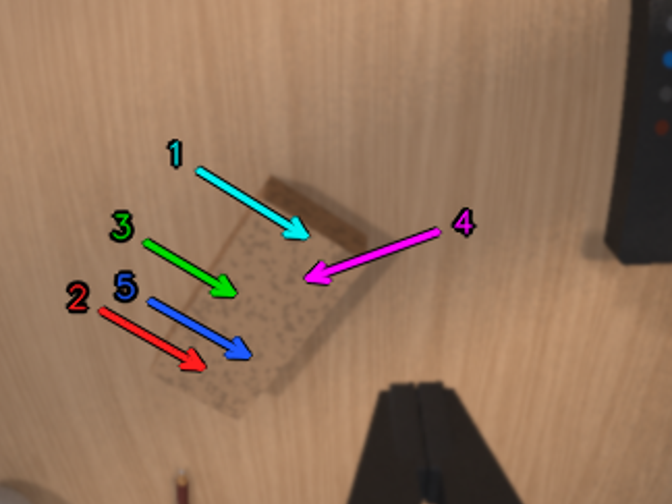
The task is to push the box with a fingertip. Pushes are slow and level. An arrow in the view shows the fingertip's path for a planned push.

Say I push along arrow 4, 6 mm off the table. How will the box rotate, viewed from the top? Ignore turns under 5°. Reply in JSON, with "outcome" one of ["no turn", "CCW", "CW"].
{"outcome": "CCW"}
